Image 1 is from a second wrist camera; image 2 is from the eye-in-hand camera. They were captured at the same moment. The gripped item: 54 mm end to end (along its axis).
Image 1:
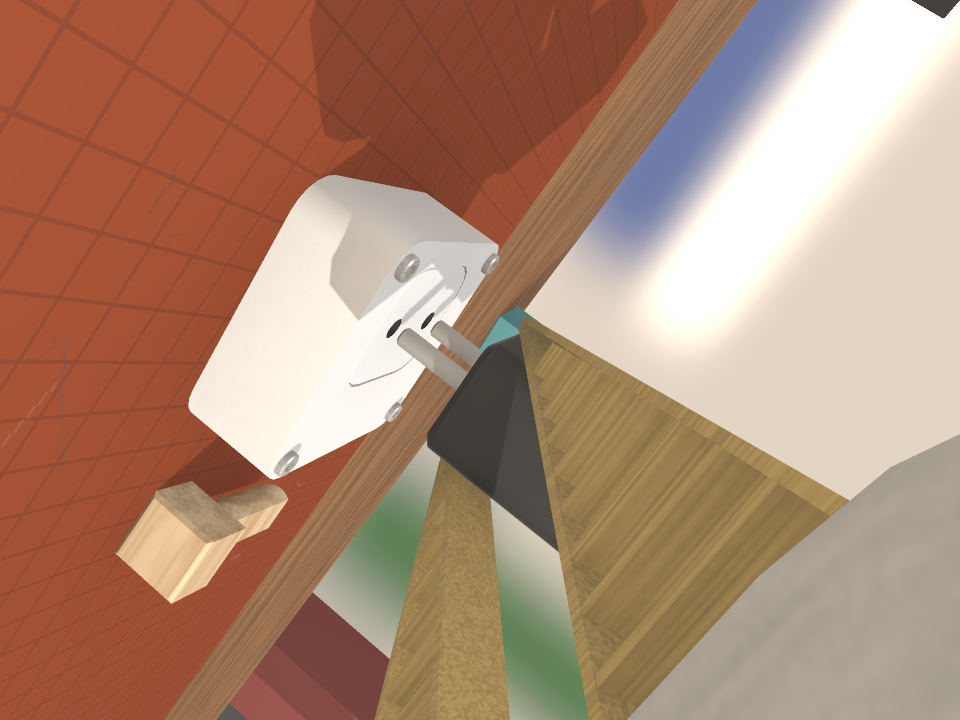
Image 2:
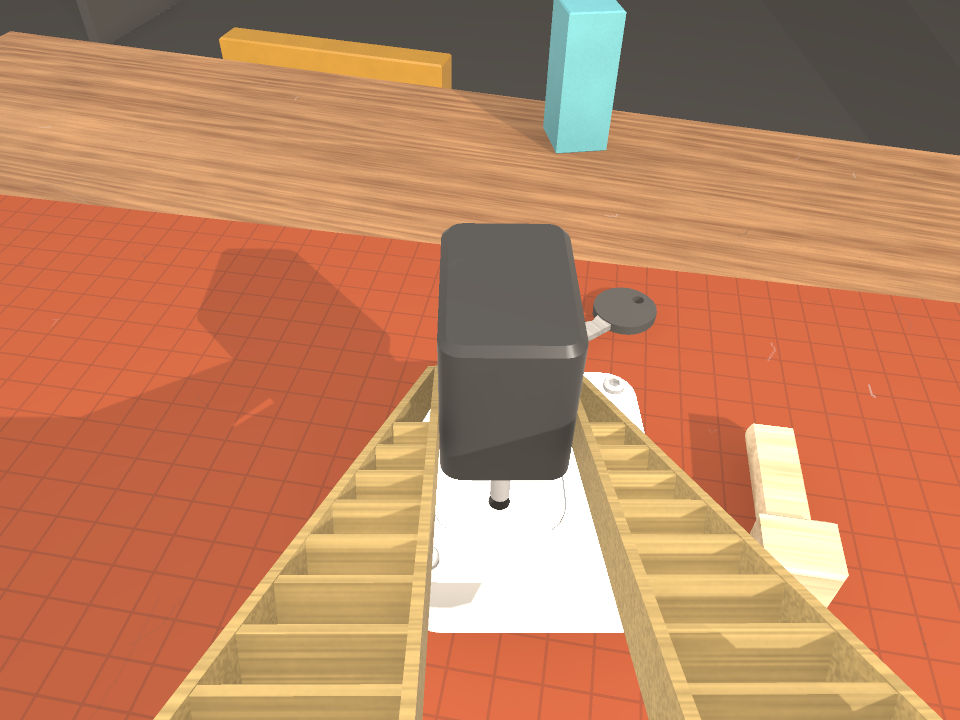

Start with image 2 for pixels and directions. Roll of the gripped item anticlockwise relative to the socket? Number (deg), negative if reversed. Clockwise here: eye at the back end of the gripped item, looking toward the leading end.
0.0

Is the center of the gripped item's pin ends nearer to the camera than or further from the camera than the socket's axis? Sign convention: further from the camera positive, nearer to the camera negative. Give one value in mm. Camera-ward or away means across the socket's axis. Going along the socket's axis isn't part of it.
0

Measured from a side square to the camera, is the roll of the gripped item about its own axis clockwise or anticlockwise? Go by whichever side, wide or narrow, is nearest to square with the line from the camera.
Anticlockwise
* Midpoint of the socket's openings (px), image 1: (411, 324)
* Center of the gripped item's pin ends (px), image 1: (419, 330)
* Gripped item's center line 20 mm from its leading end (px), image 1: (490, 385)
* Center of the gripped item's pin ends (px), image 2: (498, 462)
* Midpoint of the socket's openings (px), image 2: (497, 468)
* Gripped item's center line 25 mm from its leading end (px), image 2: (502, 388)
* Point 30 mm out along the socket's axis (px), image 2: (502, 379)
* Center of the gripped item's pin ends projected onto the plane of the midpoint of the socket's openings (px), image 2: (498, 468)
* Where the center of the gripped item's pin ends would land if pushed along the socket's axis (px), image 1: (411, 324)
